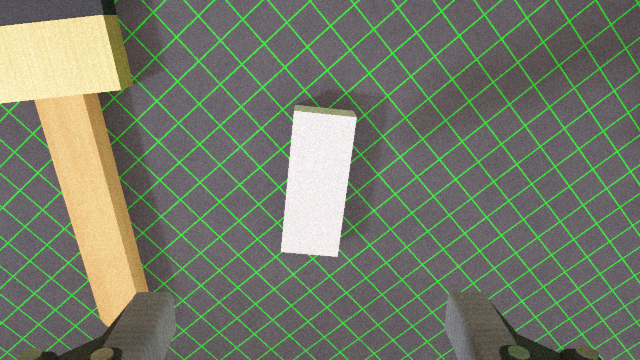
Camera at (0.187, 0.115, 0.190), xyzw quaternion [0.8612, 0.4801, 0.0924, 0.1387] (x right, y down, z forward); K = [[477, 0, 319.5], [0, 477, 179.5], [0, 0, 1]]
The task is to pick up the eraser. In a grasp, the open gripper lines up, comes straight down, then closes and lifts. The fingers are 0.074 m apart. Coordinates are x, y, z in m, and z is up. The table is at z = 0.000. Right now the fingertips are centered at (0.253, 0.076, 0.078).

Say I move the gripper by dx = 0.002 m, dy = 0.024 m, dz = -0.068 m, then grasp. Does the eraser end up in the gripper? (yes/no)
yes
